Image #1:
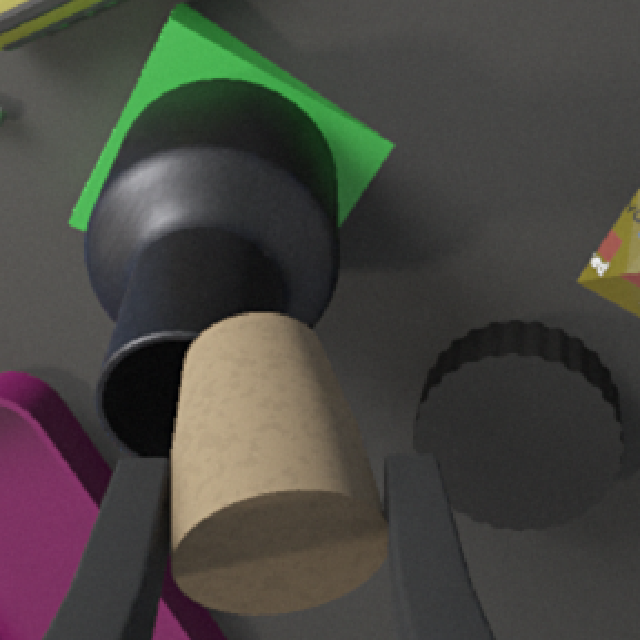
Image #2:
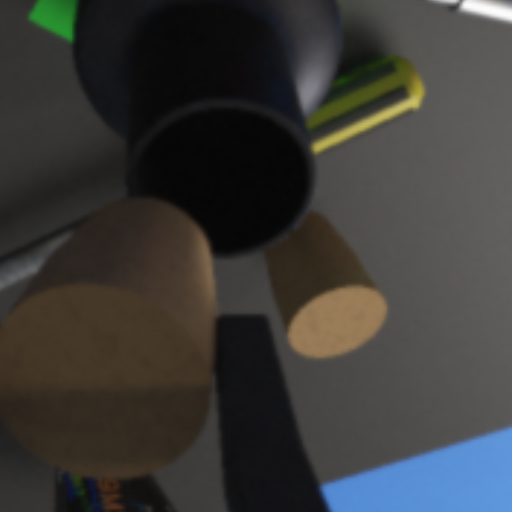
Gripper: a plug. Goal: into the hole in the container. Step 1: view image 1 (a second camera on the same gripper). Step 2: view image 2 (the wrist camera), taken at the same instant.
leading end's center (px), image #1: (254, 363)
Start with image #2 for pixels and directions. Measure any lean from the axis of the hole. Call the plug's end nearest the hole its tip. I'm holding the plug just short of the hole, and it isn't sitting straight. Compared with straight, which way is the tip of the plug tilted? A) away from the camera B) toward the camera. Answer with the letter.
A
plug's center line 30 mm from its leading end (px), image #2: (108, 355)
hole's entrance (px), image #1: (184, 407)
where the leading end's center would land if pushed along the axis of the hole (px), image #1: (256, 349)
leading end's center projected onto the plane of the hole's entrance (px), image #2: (142, 245)
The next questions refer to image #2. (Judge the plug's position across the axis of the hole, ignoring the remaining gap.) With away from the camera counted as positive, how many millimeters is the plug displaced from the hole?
12 mm
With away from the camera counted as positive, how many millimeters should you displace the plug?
-12 mm
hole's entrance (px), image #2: (221, 184)
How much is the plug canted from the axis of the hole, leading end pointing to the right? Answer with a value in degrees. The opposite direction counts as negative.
8
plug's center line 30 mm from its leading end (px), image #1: (276, 511)
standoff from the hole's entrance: 4 mm
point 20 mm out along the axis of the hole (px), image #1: (170, 484)
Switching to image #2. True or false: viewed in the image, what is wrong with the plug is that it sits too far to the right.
False
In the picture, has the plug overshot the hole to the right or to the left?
It has overshot to the left.
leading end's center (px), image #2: (142, 260)
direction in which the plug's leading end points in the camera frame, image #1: [-0.16, -0.68, 0.71]
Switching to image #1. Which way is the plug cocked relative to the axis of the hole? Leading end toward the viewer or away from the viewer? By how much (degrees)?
toward, 9 deg
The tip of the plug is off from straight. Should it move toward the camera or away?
away
